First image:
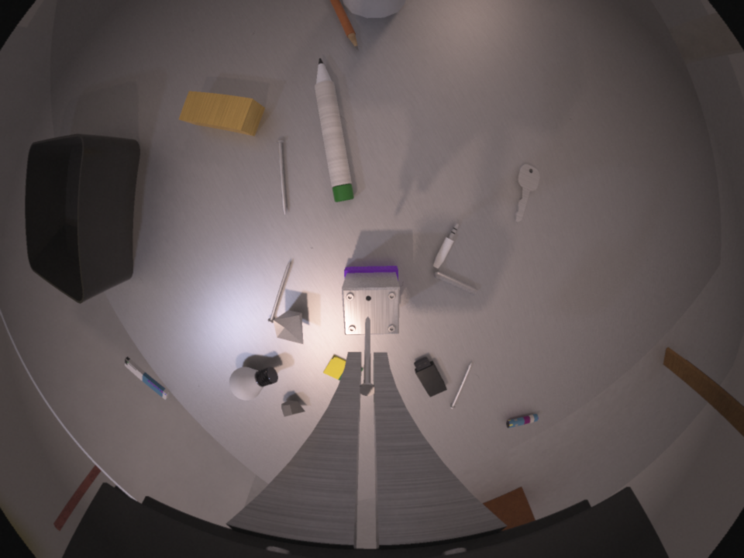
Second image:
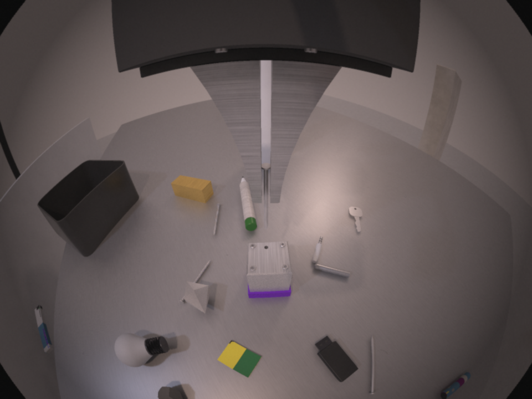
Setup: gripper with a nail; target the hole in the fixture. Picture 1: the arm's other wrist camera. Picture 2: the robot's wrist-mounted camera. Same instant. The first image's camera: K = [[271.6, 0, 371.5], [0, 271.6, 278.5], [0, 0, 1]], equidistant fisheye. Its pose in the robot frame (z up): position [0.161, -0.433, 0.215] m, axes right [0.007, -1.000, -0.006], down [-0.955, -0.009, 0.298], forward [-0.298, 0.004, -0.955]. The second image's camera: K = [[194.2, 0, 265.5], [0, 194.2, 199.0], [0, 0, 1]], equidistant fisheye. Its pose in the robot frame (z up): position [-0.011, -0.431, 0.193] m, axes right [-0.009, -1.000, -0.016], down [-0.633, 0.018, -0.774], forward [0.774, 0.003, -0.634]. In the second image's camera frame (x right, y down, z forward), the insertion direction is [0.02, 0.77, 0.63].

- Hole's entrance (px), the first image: (368, 298)
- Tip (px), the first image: (367, 316)
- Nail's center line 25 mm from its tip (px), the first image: (367, 340)
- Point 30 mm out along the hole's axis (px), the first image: (367, 318)
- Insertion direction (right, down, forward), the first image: [0.01, -0.30, 0.95]
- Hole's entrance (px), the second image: (266, 247)
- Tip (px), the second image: (265, 229)
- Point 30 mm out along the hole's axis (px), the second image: (265, 225)
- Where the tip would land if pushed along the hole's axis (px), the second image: (266, 248)
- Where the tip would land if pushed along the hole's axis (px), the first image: (368, 300)
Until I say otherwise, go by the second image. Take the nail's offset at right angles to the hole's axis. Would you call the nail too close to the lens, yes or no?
Yes
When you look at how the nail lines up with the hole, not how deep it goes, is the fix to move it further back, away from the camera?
Yes
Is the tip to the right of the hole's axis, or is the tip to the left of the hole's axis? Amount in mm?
0.1 mm right
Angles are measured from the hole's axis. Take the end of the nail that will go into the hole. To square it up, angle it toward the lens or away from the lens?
Toward the lens
